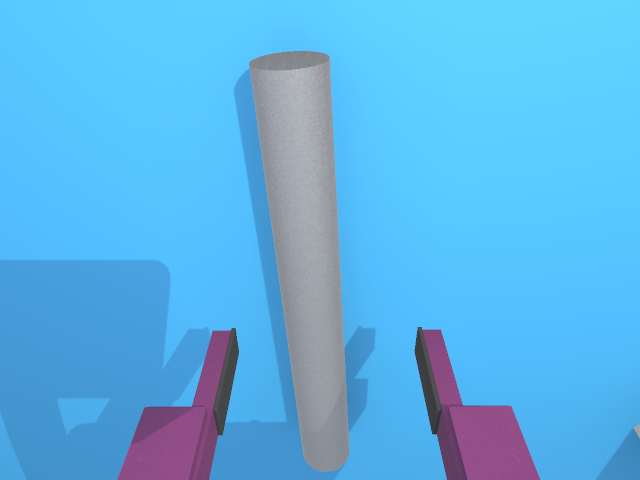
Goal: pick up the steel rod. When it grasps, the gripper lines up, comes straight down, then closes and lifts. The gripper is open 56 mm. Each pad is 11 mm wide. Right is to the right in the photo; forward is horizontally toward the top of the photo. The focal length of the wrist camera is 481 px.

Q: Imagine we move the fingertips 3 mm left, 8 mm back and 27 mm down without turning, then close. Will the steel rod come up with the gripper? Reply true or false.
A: true
